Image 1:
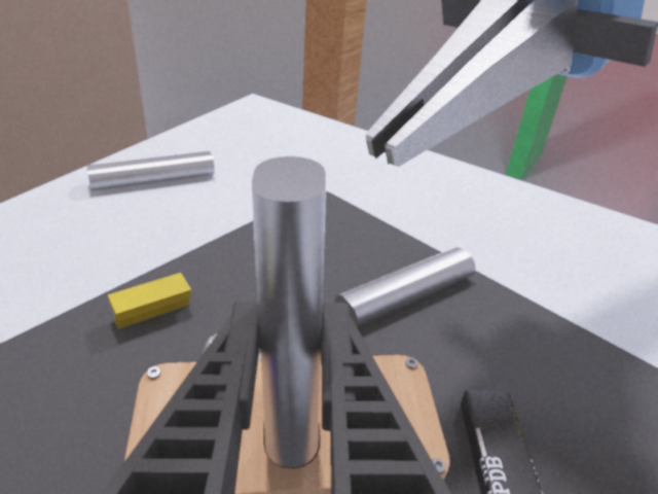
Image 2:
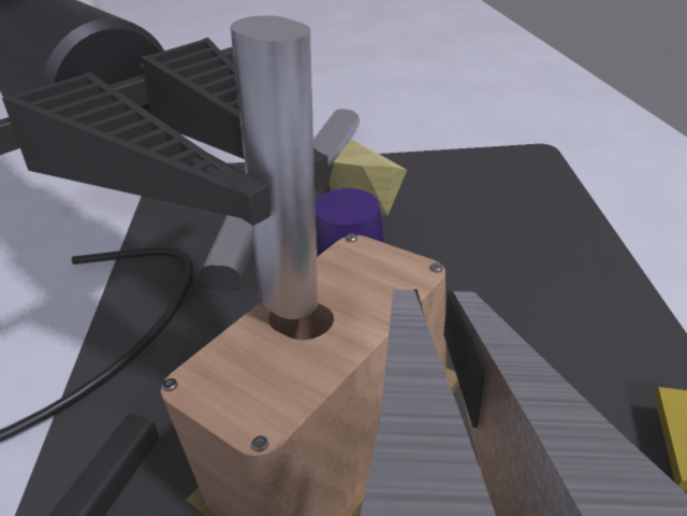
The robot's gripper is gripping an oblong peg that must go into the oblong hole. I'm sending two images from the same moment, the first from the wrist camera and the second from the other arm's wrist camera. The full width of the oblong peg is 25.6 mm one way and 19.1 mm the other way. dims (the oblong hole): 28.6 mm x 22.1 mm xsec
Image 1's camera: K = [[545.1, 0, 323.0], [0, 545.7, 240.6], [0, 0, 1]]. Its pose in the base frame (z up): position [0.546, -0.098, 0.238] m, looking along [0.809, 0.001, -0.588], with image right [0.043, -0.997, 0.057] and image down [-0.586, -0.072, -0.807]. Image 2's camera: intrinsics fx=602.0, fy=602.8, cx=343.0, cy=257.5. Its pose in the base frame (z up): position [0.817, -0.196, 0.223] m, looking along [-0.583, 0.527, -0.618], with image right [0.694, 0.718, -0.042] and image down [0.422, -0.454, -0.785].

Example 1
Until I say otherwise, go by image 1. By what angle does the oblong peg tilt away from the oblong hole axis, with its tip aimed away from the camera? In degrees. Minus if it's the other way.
-6.6
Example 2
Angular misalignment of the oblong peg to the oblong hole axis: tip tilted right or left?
Right
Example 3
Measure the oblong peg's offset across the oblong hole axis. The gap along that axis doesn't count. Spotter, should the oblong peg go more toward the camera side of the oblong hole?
No
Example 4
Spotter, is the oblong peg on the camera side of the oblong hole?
Yes
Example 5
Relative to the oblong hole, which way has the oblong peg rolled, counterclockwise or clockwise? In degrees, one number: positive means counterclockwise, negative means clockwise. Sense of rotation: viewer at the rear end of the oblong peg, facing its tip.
-5.2
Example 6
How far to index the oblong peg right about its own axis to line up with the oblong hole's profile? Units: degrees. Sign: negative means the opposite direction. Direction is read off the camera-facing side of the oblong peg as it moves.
5.2
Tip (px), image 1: (292, 436)
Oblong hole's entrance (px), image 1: (291, 433)
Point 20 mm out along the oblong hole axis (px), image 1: (293, 404)
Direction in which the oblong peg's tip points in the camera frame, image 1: [-0.03, 0.83, 0.56]
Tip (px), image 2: (288, 298)
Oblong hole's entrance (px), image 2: (300, 318)
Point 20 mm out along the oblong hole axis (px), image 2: (293, 279)
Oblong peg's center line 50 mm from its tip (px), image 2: (281, 193)
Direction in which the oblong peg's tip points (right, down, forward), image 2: [-0.01, 0.78, 0.62]
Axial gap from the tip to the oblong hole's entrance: 7.6 mm
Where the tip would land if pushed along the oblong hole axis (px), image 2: (291, 312)
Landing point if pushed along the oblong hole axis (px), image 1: (291, 446)
